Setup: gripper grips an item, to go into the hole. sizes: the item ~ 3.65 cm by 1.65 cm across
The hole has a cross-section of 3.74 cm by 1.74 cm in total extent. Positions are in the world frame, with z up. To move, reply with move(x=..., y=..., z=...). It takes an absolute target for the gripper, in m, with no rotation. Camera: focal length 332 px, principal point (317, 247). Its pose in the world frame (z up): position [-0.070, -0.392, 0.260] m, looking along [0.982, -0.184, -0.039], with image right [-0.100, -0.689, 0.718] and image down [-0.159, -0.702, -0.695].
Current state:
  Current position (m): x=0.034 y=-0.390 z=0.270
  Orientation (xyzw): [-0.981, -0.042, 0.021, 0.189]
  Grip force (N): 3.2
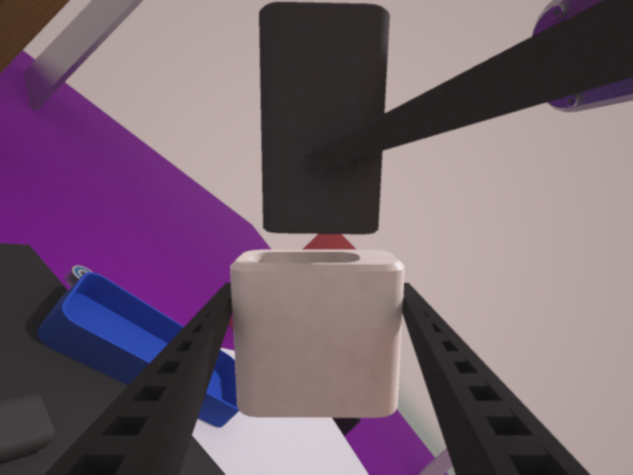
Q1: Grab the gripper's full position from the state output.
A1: x=0.034 y=-0.390 z=0.270
